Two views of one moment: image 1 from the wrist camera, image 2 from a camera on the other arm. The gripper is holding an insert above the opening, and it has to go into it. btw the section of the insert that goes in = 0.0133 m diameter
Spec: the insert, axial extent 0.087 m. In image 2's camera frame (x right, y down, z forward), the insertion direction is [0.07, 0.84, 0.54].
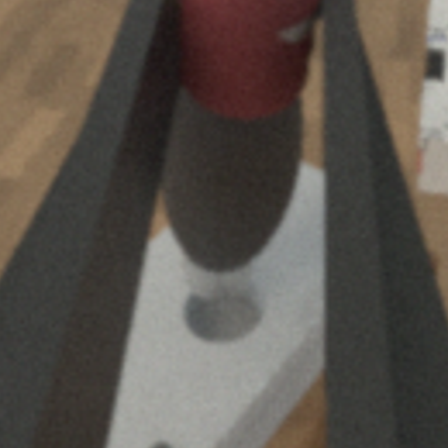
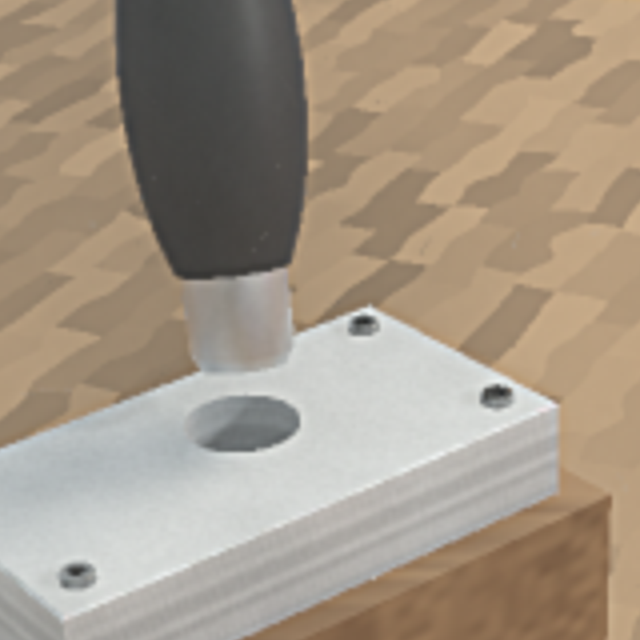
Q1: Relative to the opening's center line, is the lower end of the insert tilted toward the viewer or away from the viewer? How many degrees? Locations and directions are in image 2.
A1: 17° toward
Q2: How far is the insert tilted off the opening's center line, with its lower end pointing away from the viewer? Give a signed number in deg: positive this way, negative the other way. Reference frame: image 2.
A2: -17
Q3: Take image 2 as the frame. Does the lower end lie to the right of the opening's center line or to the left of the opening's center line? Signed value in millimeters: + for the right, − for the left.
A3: 0.8
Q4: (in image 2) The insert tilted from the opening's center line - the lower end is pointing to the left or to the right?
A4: Right
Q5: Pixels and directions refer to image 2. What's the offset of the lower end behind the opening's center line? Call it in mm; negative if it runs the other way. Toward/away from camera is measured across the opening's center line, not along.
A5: -0.7
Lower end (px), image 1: (216, 270)
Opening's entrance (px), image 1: (223, 308)
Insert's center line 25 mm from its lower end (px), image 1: (226, 189)
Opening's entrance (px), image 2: (241, 423)
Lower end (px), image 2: (244, 365)
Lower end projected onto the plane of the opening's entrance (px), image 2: (248, 425)
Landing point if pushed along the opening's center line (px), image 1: (218, 306)
